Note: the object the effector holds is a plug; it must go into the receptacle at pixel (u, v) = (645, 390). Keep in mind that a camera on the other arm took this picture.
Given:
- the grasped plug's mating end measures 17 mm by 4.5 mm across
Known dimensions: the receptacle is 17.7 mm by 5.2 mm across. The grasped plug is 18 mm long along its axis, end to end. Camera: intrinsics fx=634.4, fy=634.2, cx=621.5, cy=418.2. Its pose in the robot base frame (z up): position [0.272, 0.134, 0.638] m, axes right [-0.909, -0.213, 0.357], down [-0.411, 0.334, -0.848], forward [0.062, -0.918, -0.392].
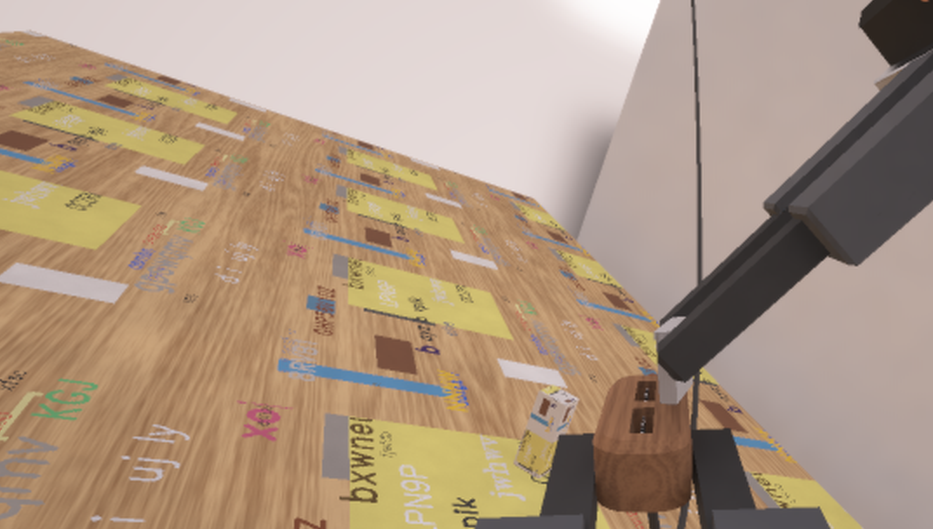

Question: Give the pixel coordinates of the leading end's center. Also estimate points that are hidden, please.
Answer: (677, 394)
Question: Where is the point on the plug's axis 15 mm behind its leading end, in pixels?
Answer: (674, 336)
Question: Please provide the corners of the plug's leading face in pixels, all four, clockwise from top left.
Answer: (676, 384), (693, 384), (677, 404), (659, 404)
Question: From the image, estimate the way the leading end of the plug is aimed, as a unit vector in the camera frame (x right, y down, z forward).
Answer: [0.08, 0.94, 0.33]
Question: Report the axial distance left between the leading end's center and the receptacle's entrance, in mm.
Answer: 0.3 mm
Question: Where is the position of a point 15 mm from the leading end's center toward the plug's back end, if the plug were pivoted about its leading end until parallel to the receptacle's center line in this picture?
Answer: (676, 336)
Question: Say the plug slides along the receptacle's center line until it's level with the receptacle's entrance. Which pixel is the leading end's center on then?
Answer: (677, 395)
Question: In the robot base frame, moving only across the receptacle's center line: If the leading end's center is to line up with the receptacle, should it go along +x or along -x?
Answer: +x
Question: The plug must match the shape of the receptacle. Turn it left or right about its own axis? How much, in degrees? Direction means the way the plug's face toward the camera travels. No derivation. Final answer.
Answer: right, 15 deg
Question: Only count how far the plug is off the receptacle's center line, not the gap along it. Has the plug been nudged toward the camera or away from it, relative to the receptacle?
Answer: Toward it
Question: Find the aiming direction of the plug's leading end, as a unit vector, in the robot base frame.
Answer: [-0.44, 0.00, -0.90]
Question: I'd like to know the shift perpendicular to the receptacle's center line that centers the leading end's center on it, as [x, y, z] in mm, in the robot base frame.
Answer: [8.0, -3.4, -3.6]
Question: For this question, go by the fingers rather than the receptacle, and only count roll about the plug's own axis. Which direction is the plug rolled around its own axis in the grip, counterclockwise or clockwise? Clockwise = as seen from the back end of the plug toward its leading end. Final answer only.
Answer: clockwise
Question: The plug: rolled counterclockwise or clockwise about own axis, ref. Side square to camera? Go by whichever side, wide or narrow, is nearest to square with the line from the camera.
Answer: clockwise
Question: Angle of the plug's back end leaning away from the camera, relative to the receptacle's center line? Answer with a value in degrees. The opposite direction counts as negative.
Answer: 0
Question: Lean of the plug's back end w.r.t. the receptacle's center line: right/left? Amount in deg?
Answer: left, 2 deg
